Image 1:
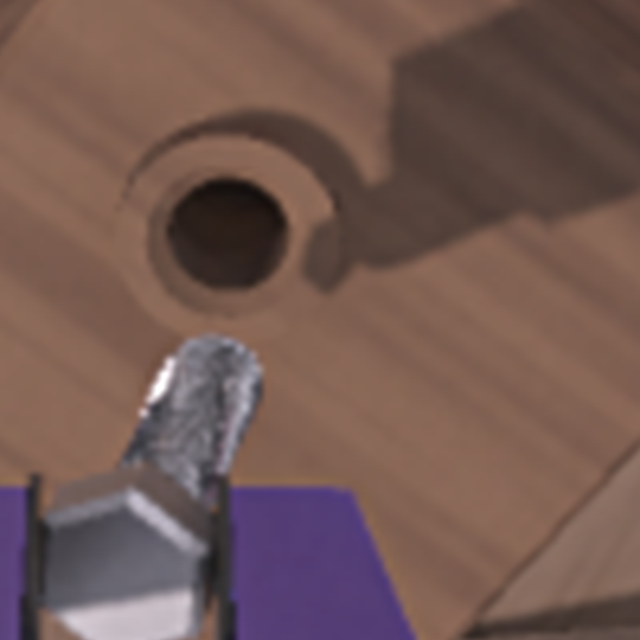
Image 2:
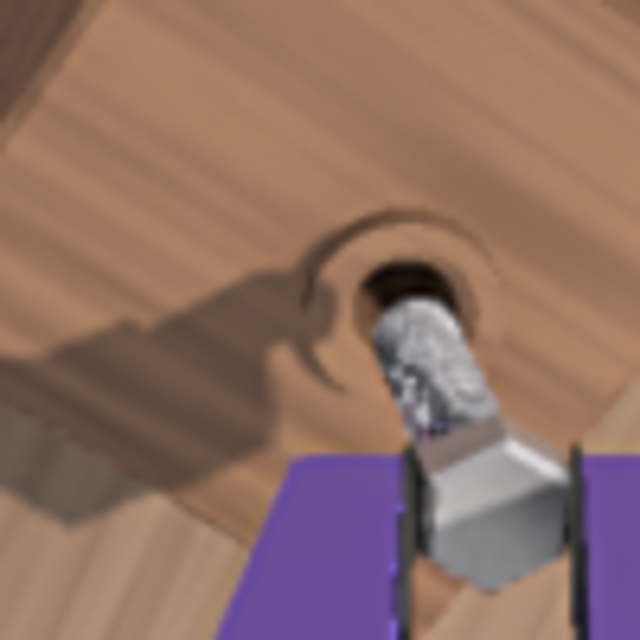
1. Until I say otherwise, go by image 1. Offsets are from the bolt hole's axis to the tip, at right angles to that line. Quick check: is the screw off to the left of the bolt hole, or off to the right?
It's off to the right.

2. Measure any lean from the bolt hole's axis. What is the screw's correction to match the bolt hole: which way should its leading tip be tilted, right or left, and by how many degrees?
Left, 7 degrees

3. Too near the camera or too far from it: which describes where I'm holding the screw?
Too far from it.

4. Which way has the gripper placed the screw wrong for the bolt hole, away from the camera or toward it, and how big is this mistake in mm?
Away from the camera, 3.1 mm.

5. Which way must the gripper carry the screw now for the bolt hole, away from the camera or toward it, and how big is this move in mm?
Toward the camera, 3.1 mm.
